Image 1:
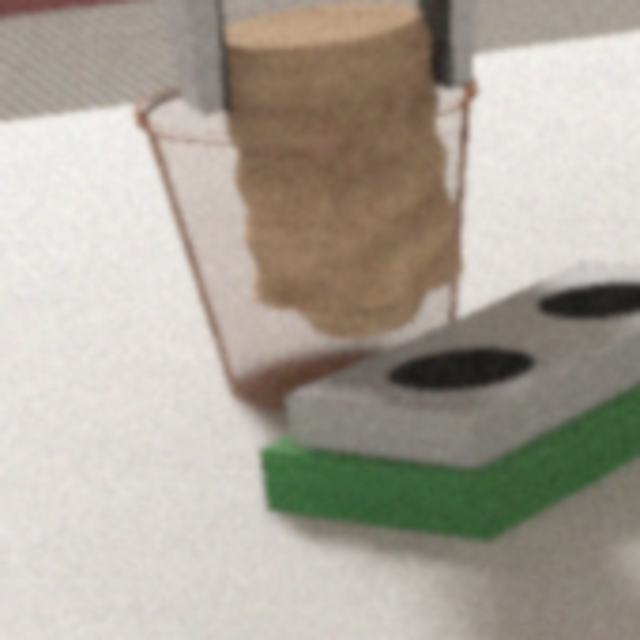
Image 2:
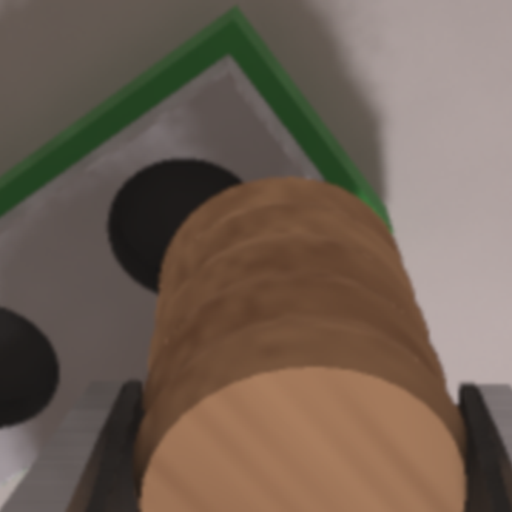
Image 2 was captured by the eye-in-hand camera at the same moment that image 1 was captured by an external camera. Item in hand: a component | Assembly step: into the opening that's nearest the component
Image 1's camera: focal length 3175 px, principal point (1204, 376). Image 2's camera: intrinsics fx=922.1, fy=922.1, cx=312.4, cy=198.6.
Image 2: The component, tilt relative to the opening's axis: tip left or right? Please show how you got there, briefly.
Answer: Tip at (281, 265)
50 mm back along its center line: (299, 445)
If it were straight, that would be at (284, 446)
The difference has a component of 14.8 px right
At about 7.84 px/mm, that's 14.8 / 7.84 = 1.9 mm
Its back end leans asin(1.9 / 50) = 2° that way, so its tip points left
=> left

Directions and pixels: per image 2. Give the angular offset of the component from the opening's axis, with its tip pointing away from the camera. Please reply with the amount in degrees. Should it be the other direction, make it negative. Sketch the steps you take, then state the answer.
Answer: If it were straight, the component would be seen about 27° from end-on
It's seen about 27° from end-on
Its back end leans 27 - 27 = 0°
=> 0
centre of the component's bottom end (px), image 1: (367, 323)
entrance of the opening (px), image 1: (461, 368)
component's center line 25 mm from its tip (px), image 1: (347, 202)
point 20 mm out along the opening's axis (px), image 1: (451, 273)
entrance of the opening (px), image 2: (186, 231)
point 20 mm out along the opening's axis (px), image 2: (176, 282)
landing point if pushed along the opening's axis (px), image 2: (280, 234)
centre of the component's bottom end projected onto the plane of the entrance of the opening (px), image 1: (374, 384)

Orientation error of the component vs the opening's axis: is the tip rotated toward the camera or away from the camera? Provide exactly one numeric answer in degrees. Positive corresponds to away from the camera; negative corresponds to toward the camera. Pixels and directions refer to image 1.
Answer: 1
